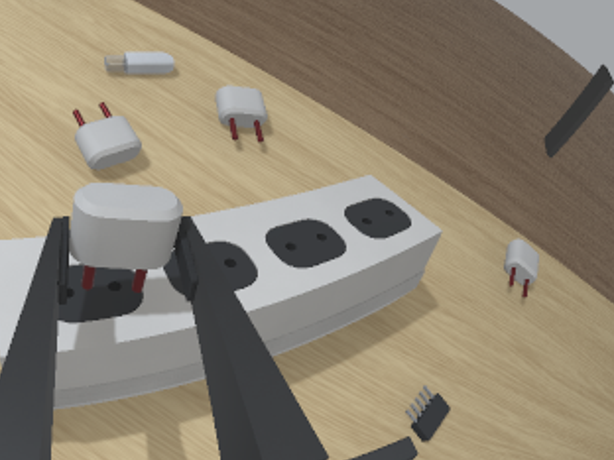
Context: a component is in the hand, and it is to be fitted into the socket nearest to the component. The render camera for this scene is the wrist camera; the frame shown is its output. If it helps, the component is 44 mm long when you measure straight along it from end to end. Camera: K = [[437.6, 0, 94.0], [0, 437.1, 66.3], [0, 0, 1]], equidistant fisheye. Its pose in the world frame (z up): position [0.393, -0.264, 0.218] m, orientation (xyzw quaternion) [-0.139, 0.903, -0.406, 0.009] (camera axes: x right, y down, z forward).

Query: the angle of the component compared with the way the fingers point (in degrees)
91°

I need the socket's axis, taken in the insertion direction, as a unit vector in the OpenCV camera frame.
[-0.01, 0.95, 0.32]

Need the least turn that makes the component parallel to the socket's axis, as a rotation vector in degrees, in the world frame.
[-2, 5, 2]

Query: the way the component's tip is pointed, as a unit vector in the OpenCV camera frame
[-0.11, 0.95, 0.30]

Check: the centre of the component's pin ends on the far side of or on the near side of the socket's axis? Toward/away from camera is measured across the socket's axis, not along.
Near side

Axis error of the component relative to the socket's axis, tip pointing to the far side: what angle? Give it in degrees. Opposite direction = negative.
-1

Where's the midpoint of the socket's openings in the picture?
(91, 289)

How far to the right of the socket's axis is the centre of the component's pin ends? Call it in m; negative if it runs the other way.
0.0080

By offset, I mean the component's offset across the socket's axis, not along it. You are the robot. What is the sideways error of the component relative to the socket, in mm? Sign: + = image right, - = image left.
+8.0 mm

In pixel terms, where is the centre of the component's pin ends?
(112, 288)

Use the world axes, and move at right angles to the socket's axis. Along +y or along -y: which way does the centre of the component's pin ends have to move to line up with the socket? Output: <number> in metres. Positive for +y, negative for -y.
-0.0021

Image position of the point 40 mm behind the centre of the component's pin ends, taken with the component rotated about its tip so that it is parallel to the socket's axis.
(116, 206)

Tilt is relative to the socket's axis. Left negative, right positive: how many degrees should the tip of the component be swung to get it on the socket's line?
6°

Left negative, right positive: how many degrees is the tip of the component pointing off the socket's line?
-6°

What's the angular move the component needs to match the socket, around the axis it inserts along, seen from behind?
12 degrees counterclockwise

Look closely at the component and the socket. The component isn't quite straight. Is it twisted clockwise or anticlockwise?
clockwise

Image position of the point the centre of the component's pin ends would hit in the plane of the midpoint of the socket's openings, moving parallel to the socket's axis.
(111, 298)

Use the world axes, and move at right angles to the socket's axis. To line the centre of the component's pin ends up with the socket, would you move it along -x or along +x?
+x

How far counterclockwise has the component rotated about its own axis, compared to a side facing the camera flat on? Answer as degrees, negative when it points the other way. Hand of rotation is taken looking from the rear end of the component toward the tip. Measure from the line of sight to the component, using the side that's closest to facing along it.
11

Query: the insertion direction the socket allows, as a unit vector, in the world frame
[-0.18, 0.37, -0.91]
